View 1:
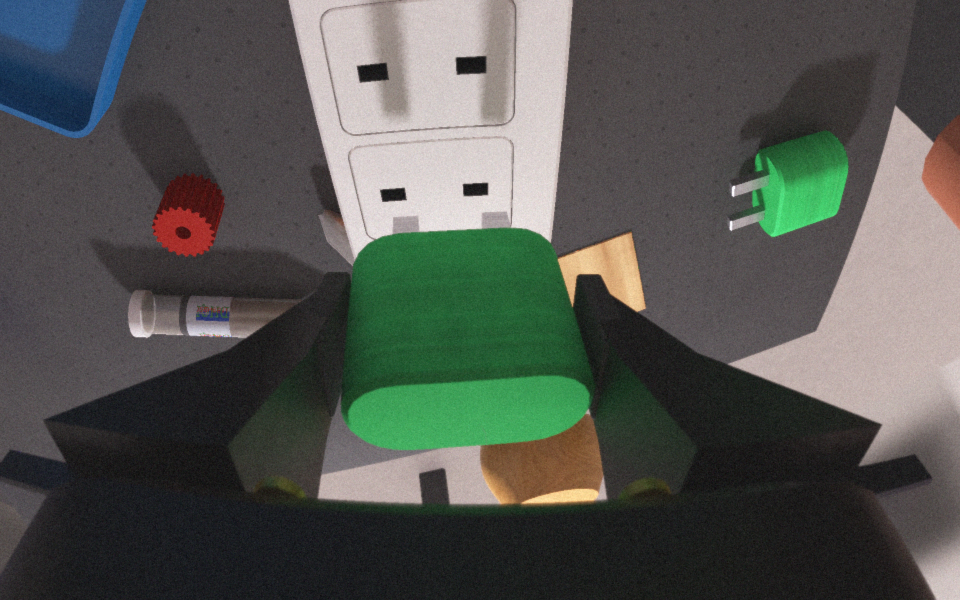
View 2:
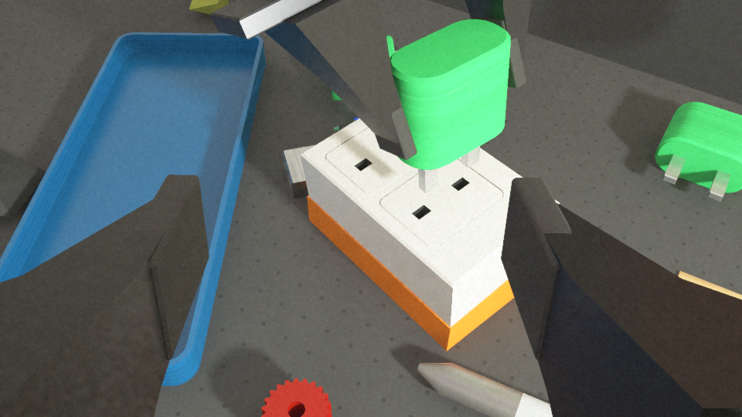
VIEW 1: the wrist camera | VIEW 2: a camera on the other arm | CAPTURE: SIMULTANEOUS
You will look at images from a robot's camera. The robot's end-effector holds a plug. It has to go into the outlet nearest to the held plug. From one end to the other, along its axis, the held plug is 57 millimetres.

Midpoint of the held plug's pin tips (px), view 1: [450, 219]
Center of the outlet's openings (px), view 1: [434, 192]
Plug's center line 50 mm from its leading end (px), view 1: [466, 384]
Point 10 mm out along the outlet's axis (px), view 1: [434, 217]
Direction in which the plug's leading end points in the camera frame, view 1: [-0.10, -0.72, 0.69]
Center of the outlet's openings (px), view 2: [441, 197]
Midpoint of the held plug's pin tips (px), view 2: [449, 175]
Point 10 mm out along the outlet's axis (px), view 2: [441, 181]
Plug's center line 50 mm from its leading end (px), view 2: [449, 65]
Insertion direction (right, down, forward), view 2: [0.06, 0.64, 0.76]
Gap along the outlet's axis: 10.8 mm
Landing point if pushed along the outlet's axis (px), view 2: [448, 193]
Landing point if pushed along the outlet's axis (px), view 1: [449, 191]
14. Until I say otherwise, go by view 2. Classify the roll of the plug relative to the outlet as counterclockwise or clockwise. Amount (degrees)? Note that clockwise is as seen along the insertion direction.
Clockwise, 3°
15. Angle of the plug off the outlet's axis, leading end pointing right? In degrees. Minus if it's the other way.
2
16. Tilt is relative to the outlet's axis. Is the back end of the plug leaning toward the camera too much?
No
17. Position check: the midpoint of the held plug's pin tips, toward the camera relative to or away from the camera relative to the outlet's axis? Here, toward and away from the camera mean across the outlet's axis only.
Away
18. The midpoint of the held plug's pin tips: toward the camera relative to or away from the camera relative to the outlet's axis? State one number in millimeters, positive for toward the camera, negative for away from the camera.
-2.7
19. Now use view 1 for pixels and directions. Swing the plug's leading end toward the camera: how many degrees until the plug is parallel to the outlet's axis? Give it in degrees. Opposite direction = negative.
5
